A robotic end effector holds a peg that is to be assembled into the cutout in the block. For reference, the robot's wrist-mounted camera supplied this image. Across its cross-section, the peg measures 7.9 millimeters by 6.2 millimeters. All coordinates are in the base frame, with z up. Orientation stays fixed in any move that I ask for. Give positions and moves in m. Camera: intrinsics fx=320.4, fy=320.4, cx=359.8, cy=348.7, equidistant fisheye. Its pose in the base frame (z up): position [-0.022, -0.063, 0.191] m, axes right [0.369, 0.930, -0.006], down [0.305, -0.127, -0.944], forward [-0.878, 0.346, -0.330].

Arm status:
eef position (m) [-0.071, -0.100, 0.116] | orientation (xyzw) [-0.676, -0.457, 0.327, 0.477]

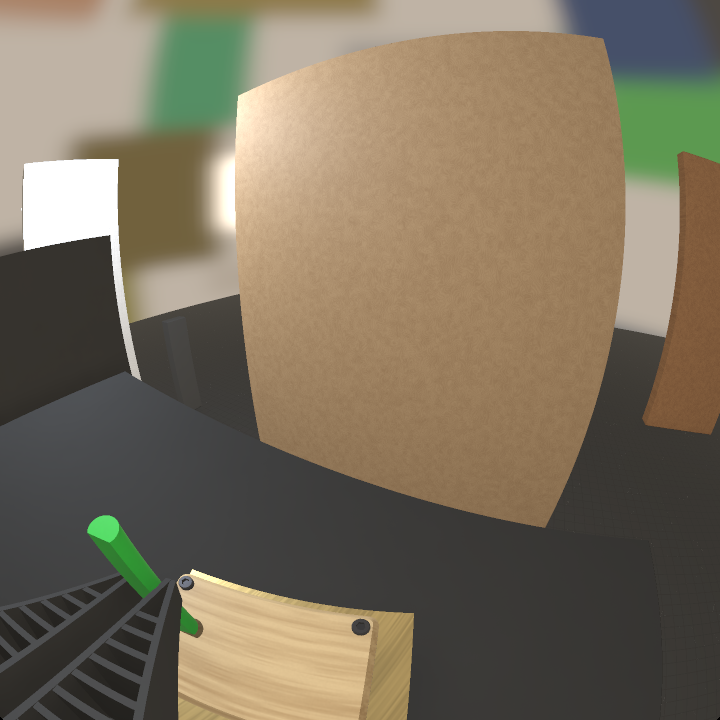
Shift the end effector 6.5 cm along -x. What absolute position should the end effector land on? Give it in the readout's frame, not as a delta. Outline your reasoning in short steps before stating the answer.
Now at [-0.071, -0.100, 0.116]
Move by [-0.065, 0.000, 0.000]
x: -0.071 - 0.065 = -0.136
y: -0.100 + 0.000 = -0.100
z: 0.116 + 0.000 = 0.116
Answer: [-0.136, -0.100, 0.116]
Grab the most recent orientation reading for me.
[-0.676, -0.457, 0.327, 0.477]
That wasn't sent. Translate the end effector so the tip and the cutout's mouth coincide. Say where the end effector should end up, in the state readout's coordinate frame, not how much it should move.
[-0.072, -0.100, 0.112]
